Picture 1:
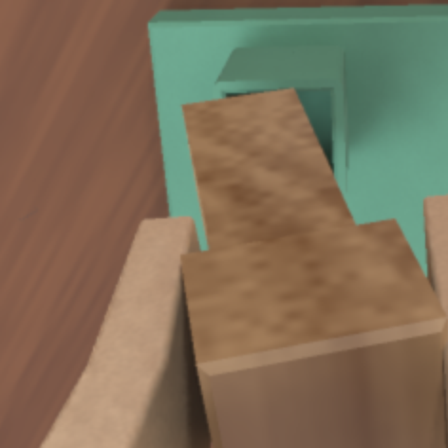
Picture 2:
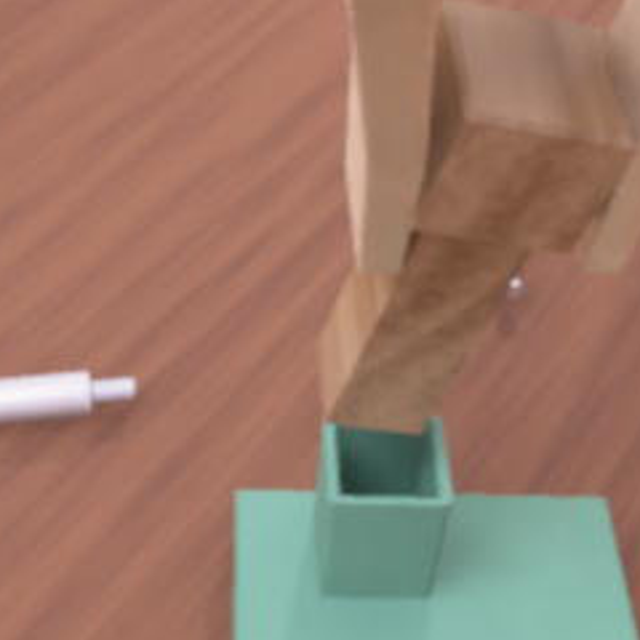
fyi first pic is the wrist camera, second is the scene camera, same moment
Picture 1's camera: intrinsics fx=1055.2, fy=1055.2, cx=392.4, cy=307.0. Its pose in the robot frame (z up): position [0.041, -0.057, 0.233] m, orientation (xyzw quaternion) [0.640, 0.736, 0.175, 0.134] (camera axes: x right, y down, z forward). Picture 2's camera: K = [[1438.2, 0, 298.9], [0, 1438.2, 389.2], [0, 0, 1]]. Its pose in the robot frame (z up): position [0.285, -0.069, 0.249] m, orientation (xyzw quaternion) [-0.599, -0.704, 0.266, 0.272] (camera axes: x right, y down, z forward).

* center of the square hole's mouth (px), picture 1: [281, 143]
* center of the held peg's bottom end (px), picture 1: [245, 148]
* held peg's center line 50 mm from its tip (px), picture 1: [293, 302]
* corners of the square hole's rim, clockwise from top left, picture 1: [225, 94], [330, 91], [334, 191], [234, 193]
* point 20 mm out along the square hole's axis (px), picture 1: [272, 178]
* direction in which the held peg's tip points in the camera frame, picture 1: [-0.24, -0.53, 0.82]
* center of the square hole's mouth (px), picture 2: [386, 457]
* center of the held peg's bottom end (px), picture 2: [368, 387]
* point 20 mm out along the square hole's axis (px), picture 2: [398, 384]
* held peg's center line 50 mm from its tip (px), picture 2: [466, 204]
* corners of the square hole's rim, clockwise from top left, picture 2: [335, 420], [431, 422], [440, 495], [340, 493]
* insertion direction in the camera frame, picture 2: [-0.06, 0.70, 0.71]
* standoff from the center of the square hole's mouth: 15 mm
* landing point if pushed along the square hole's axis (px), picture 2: [361, 442]
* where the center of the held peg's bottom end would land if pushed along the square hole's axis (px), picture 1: [253, 123]
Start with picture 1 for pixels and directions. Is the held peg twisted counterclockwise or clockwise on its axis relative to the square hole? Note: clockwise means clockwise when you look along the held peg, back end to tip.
counterclockwise
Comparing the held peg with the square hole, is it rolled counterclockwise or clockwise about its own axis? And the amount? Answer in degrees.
counterclockwise, 3°
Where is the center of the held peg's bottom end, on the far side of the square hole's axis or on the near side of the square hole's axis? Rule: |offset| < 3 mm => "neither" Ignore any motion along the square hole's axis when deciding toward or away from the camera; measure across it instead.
neither
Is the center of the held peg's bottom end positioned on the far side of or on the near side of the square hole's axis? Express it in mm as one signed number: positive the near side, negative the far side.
2
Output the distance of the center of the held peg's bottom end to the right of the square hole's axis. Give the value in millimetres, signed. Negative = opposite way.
-6
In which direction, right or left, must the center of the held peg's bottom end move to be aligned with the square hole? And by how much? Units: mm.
right, 6 mm
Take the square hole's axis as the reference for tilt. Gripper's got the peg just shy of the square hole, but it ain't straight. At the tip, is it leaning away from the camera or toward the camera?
Toward
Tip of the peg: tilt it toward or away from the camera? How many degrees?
Away, 3°
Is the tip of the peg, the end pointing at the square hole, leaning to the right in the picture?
No
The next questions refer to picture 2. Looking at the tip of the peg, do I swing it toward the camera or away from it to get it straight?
Toward
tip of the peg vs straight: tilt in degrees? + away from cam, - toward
+5°
